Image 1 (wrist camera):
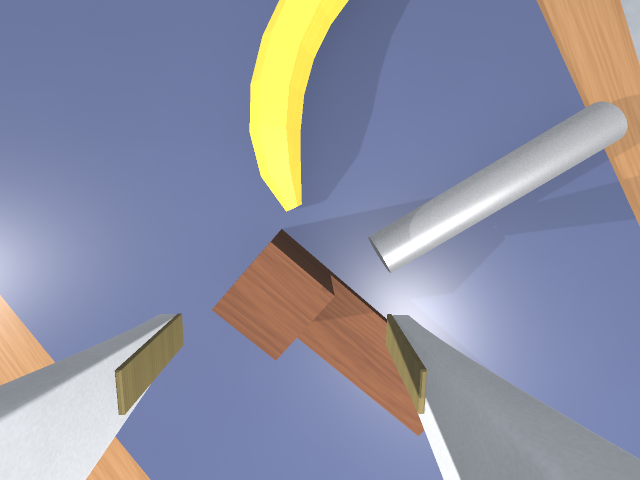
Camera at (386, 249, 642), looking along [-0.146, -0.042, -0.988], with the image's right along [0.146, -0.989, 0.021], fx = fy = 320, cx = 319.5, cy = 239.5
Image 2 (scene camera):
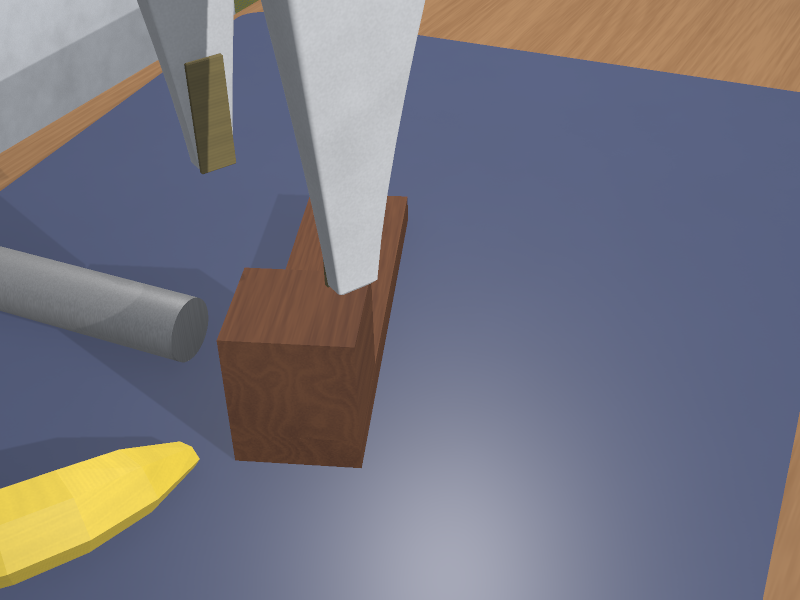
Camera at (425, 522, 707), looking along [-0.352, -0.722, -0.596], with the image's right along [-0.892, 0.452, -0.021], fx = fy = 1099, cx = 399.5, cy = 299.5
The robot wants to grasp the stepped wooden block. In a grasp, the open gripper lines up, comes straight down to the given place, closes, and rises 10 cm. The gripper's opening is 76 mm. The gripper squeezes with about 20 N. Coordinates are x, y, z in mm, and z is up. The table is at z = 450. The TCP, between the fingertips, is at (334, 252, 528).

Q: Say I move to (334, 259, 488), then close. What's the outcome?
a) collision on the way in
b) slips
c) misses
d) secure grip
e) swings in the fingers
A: d

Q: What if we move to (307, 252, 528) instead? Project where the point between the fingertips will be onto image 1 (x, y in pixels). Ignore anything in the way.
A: (276, 393)

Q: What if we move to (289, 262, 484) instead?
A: (262, 369)

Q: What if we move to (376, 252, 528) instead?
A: (301, 217)

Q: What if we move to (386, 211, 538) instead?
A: (428, 207)
